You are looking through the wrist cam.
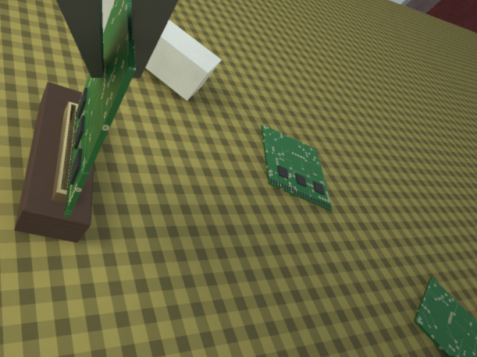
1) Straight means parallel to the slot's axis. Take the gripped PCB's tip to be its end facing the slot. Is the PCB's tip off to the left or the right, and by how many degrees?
The right, 4°
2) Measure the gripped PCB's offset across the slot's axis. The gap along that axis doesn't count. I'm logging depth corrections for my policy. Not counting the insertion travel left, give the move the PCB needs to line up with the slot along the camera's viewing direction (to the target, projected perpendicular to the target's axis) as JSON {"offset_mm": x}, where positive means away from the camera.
{"offset_mm": 25.8}
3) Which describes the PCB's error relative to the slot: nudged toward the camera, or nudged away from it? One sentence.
It's nudged toward the camera.
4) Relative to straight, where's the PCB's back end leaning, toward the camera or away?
It's leaning away from the camera.
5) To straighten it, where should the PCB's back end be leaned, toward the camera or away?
It should be leaned toward the camera.
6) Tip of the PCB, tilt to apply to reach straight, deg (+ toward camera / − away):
-2°
